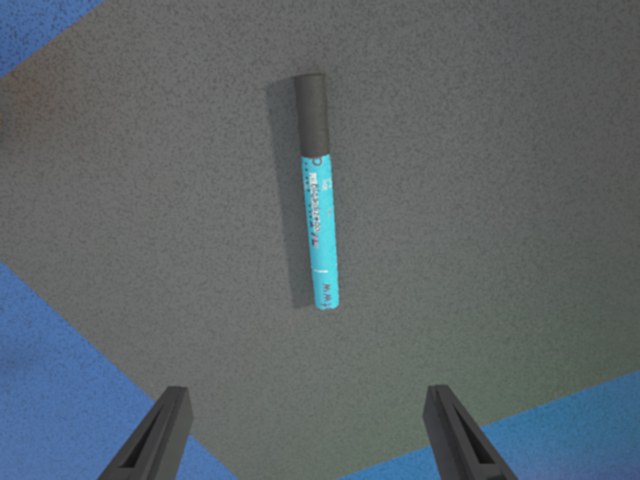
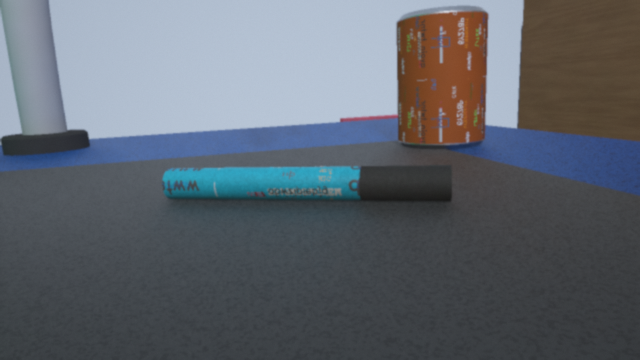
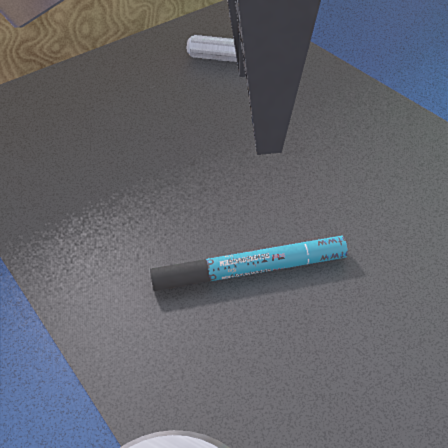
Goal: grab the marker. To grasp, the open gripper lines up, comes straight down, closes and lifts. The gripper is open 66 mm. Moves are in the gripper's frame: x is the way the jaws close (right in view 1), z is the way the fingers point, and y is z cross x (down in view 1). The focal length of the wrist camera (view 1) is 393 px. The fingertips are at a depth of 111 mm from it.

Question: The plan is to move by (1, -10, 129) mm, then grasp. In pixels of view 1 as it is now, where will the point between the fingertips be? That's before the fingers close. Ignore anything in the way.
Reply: (311, 200)

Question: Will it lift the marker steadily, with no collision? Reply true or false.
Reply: false

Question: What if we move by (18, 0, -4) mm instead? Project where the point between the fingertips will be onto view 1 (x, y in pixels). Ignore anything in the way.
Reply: (373, 412)

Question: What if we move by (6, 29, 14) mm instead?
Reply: (325, 426)

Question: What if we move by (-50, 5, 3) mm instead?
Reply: (136, 406)
